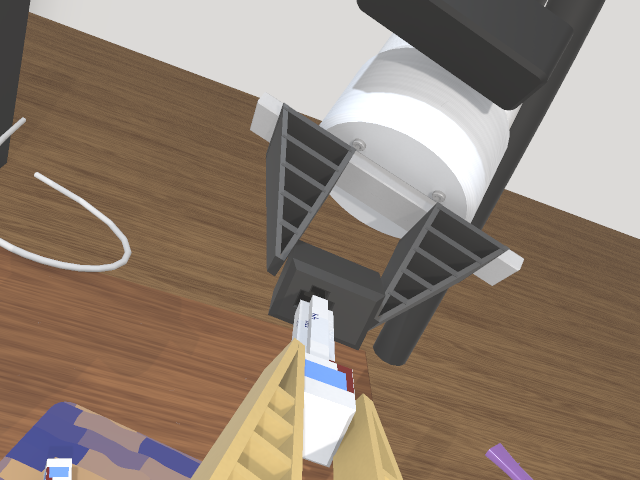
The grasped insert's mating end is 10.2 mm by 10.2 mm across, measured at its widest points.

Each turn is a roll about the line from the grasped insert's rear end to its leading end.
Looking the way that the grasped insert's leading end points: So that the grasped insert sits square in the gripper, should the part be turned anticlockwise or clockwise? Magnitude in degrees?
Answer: Clockwise, 20 degrees
